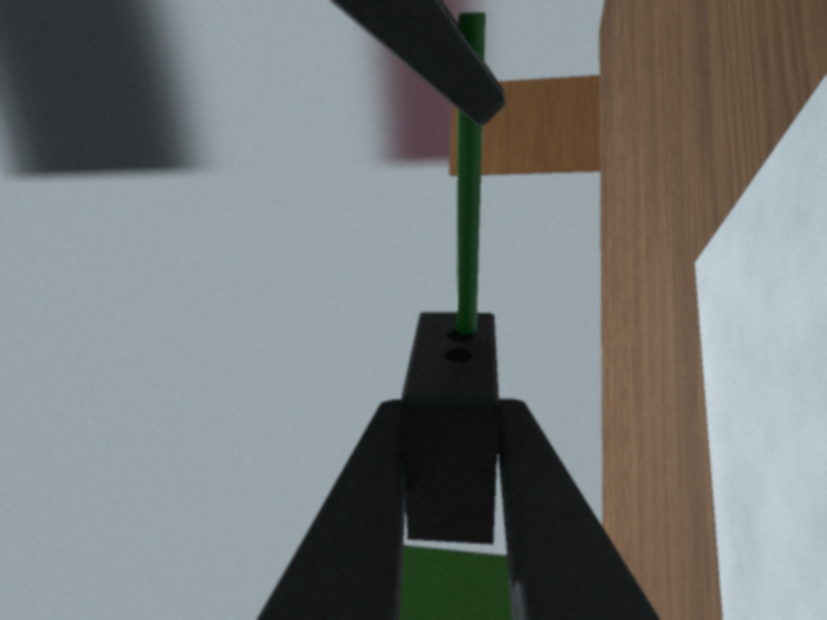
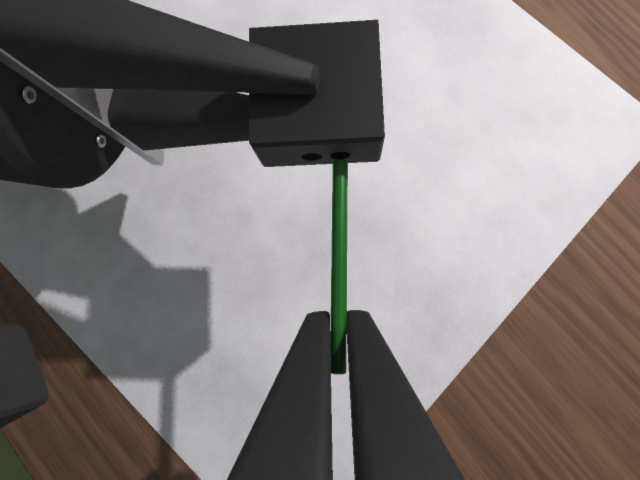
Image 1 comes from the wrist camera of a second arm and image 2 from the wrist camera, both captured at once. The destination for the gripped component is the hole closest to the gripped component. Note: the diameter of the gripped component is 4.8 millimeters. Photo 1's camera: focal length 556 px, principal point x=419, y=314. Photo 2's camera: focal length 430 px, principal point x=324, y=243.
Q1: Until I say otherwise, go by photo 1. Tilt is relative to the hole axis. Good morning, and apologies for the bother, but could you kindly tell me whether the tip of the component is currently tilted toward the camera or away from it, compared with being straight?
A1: Away
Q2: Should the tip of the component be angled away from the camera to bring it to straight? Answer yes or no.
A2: no
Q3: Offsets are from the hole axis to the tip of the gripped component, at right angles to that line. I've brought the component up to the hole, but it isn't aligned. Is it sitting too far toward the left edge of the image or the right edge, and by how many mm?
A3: The right edge, 1.4 mm
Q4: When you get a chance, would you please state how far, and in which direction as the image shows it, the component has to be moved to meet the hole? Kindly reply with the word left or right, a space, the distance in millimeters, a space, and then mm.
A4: left 1.4 mm
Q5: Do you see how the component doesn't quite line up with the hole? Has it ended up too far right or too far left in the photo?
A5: It's ended up too far right.
